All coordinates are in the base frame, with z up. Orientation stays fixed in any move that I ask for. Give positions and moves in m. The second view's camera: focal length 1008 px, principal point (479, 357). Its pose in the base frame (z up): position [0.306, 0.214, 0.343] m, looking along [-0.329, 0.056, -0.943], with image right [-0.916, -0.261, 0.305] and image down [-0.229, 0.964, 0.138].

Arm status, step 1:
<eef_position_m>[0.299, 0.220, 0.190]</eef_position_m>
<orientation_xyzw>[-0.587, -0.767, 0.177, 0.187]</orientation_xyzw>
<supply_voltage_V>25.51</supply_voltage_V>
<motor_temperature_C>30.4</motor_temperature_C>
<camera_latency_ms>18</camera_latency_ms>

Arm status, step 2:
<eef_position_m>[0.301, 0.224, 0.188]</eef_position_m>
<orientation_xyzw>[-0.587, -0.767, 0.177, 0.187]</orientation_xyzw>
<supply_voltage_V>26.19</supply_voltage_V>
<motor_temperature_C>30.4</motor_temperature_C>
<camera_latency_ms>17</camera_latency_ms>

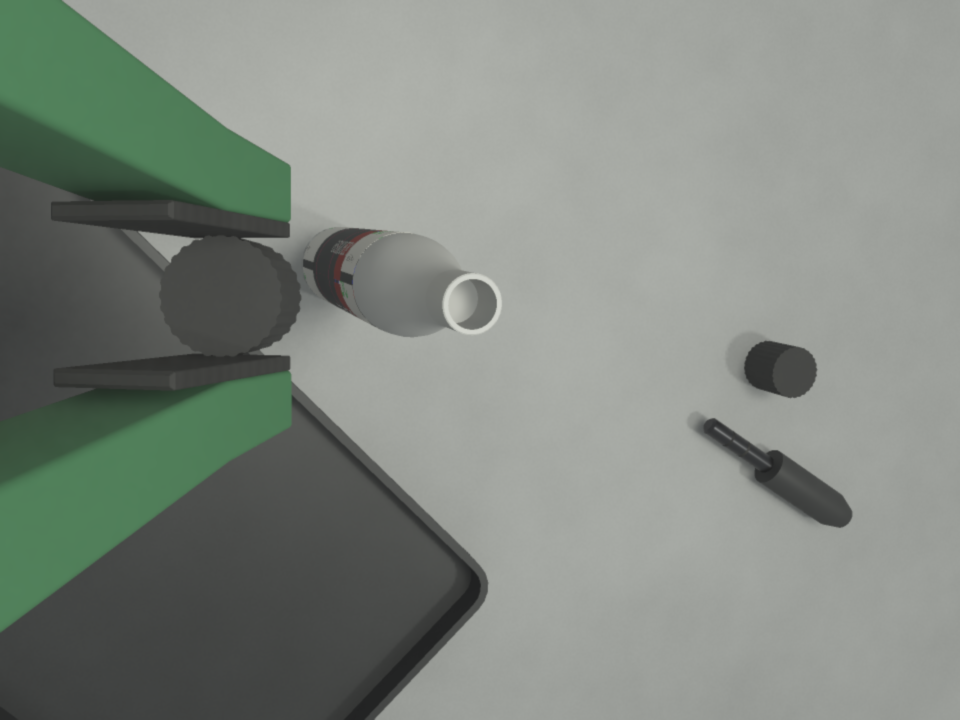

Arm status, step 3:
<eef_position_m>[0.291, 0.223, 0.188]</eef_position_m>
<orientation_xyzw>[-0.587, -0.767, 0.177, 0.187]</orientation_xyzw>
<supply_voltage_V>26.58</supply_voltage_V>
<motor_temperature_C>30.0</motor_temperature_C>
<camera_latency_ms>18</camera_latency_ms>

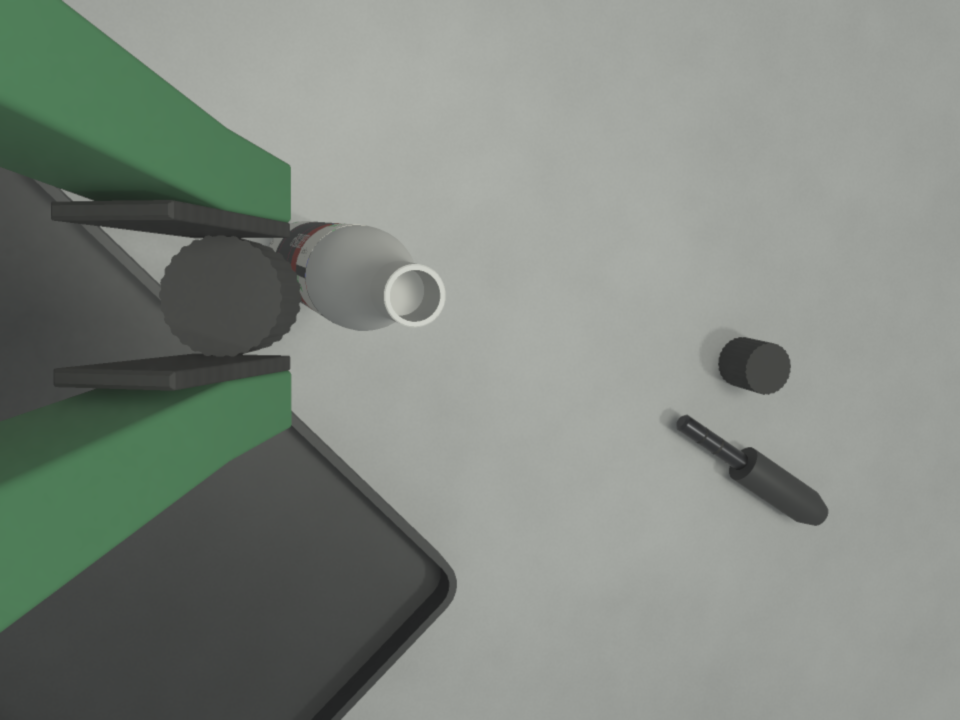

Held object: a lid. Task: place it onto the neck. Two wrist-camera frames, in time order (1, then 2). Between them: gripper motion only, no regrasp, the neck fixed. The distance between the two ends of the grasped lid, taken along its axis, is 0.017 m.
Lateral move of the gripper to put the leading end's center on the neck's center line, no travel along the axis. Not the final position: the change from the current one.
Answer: [-0.028, -0.007, 0.000]
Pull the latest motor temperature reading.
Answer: 30.0 C
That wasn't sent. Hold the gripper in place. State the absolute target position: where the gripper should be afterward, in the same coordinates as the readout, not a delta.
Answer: [0.291, 0.223, 0.188]
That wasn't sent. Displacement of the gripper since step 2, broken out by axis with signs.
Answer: [-0.010, -0.001, 0.000]
